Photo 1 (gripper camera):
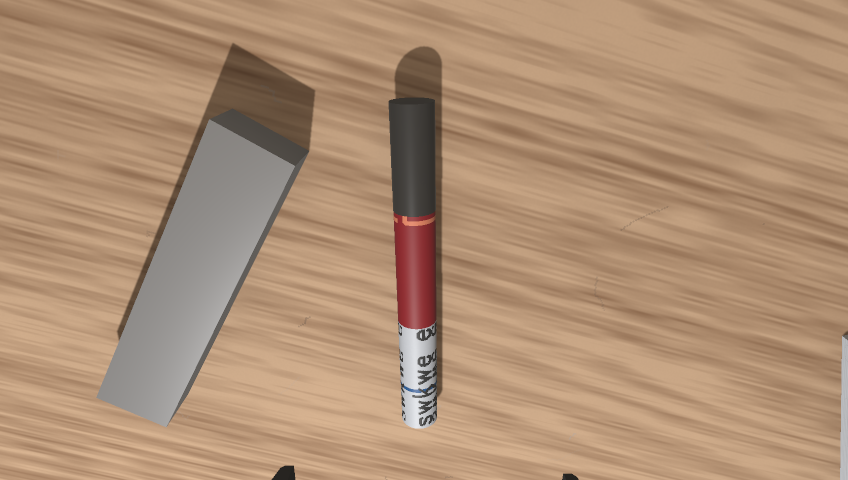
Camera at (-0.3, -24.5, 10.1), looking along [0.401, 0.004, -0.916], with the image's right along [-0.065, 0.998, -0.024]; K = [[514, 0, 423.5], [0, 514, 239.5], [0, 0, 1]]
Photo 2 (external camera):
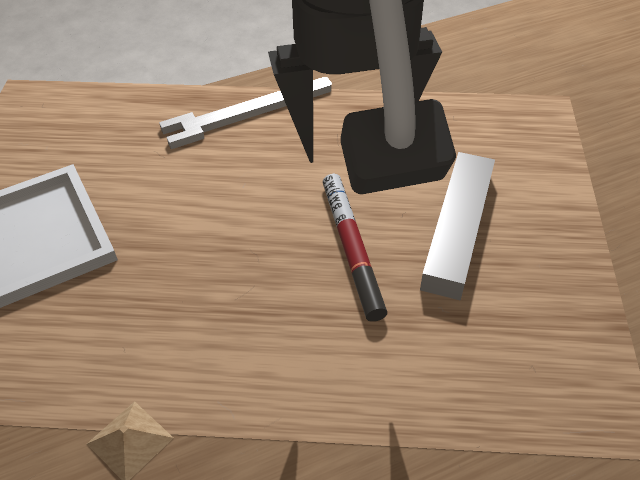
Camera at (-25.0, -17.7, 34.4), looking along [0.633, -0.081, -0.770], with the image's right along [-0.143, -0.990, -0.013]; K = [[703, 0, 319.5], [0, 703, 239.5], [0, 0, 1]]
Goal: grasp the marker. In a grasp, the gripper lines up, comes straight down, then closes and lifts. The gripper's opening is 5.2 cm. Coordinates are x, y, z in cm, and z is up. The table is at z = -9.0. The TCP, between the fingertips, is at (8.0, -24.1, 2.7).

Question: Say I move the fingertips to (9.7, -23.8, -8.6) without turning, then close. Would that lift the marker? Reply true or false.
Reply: true

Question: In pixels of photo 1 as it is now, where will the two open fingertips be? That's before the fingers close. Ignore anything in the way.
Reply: (374, 279) and (500, 282)

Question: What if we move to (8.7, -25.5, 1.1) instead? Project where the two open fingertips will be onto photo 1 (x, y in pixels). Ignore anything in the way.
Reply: (254, 432) and (480, 438)
